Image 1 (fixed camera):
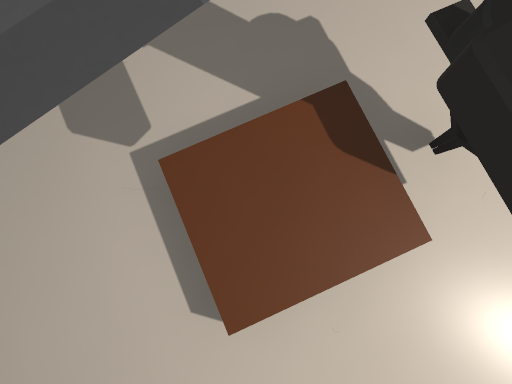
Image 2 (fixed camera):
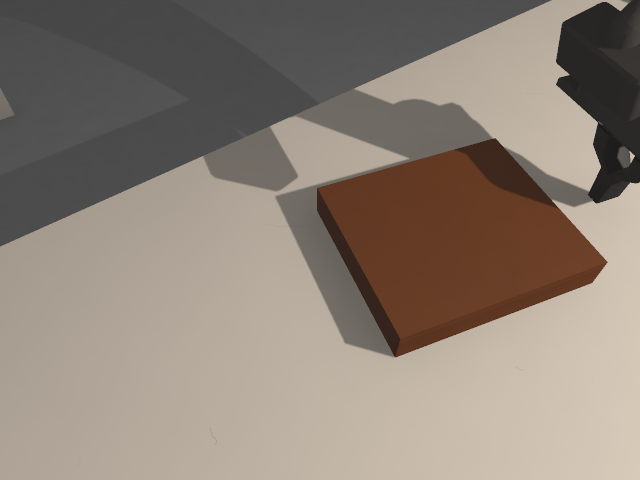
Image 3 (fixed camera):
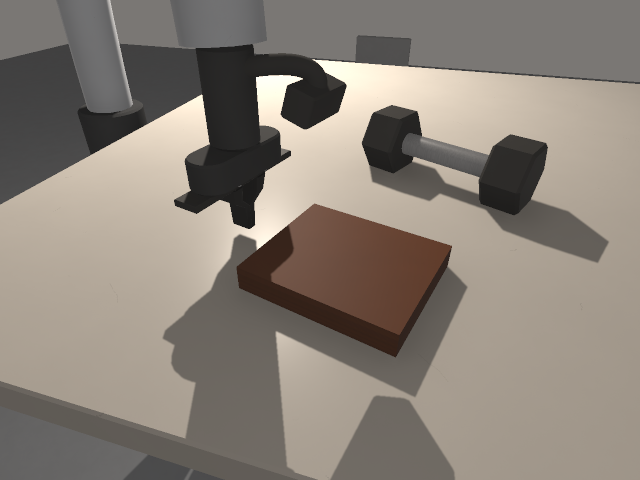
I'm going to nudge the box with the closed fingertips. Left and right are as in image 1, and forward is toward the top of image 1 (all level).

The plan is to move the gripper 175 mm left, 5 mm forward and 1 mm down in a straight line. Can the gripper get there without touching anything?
No
